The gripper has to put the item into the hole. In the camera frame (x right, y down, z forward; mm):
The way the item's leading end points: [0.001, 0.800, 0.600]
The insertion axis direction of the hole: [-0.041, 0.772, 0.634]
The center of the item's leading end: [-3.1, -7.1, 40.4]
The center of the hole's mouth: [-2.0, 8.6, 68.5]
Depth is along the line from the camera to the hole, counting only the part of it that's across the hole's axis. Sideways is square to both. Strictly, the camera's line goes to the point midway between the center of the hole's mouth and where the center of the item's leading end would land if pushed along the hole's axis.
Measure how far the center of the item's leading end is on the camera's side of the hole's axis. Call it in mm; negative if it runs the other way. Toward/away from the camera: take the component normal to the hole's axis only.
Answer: 11.7

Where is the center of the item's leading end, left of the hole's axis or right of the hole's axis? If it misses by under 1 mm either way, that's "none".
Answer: left

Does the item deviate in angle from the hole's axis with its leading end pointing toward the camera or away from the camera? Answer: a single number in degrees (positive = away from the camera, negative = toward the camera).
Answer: -3

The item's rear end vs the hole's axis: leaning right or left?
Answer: left
